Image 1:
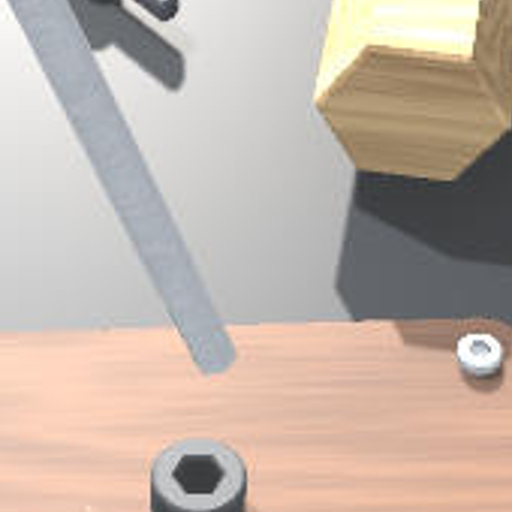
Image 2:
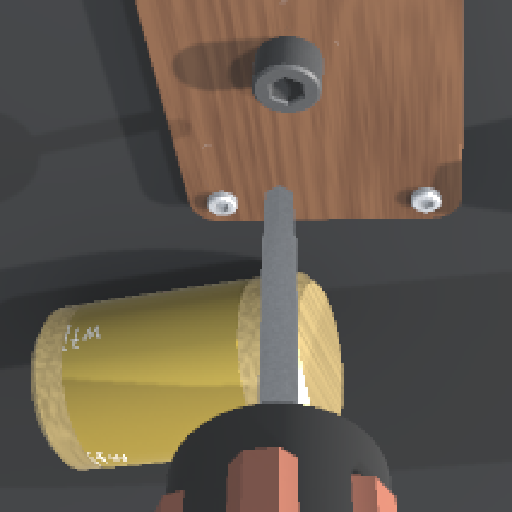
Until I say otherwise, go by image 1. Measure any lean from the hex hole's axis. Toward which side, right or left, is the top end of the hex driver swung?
left
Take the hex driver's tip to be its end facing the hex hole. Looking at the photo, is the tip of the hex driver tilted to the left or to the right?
To the right.
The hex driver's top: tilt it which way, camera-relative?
Toward the camera.
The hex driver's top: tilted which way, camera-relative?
Away from the camera.
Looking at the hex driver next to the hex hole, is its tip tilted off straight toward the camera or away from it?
Its tip is tilted off toward the camera.
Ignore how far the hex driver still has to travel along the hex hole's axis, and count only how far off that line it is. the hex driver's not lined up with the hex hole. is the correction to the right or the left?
to the left
